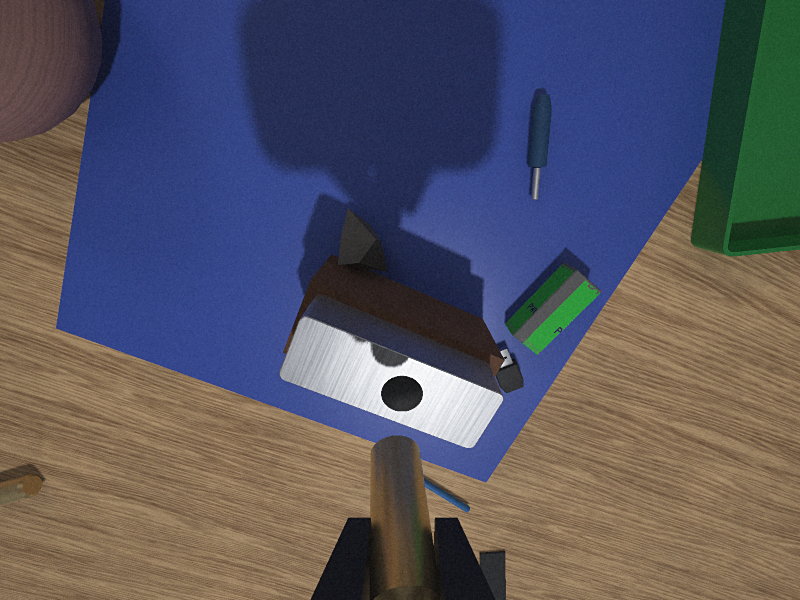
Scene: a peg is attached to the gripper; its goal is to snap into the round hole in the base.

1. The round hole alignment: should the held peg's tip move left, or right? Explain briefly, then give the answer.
Tip at (394, 449), round hole at (402, 394)
Gap along the axis ≈ 36.9 mm
Pushed straight in, it lands at (396, 389)
Its miss has a component of 5.4 px left
Scale that way ≈ 2.25 px/mm
Offset = 5.4 / 2.25 = 2.4 mm
=> Right
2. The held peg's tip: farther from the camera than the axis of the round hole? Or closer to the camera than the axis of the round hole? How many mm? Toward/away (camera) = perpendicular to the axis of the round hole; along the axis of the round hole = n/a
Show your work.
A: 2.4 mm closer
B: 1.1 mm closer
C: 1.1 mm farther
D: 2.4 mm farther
Tip at (394, 449), round hole at (402, 394)
Gap along the axis ≈ 36.9 mm
Pushed straight in, it lands at (396, 389)
Its miss has a component of 4.7 px closer to the camera
Scale that way ≈ 1.93 px/mm
Offset = 4.7 / 1.93 = 2.4 mm
=> A
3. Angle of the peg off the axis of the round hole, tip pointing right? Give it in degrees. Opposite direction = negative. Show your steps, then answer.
Tip at (394, 449)
30 mm back along its center line: (400, 536)
If it were straight, that would be at (392, 528)
The difference has a component of 8.4 px right
At about 3.65 px/mm, that's 8.4 / 3.65 = 2.3 mm
Its rear end leans asin(2.3 / 30) = 4° that way, so its tip points left
=> -4
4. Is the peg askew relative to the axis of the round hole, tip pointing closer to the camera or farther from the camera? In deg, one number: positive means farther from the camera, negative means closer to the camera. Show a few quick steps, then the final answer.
Tip at (394, 449)
30 mm back along its center line: (400, 536)
If it were straight, that would be at (392, 528)
The difference has a component of 7.9 px farther from the camera
At about 2.68 px/mm, that's 7.9 / 2.68 = 2.9 mm
Its rear end leans asin(2.9 / 30) = 6° that way, so its tip points closer to the camera
=> -6
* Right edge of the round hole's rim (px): (423, 394)
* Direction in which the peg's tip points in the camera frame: [-0.07, -0.42, 0.90]
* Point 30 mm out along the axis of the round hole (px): (401, 441)
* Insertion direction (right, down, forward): [0.00, -0.33, 0.94]
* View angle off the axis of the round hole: 34 deg
